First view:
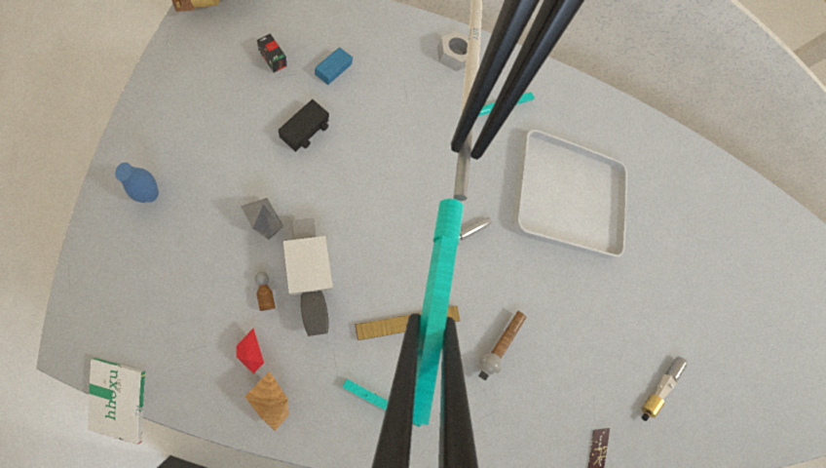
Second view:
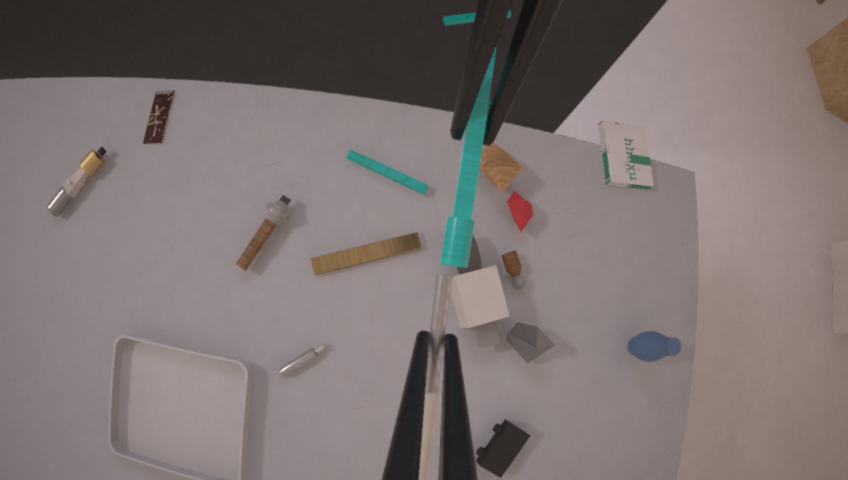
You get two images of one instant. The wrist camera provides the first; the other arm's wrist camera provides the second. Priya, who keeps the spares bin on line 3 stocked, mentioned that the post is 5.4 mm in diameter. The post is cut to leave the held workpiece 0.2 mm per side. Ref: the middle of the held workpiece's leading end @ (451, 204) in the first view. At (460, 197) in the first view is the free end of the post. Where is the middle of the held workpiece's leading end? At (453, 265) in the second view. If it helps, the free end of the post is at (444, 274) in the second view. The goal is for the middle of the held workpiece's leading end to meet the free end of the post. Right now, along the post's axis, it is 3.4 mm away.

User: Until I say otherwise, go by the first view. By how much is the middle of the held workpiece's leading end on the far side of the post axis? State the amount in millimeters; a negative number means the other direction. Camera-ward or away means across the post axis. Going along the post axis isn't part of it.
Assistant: 0.2
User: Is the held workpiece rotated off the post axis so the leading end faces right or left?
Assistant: right
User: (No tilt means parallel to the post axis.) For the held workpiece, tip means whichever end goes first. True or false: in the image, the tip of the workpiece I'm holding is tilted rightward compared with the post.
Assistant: True
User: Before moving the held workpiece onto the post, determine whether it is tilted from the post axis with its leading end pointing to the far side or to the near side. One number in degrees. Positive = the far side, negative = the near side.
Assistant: 2
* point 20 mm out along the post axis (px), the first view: (455, 244)
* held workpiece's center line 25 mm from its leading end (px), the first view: (442, 263)
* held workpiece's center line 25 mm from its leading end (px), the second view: (465, 194)
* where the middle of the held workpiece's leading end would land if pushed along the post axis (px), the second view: (452, 275)
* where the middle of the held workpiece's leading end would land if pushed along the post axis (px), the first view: (452, 197)
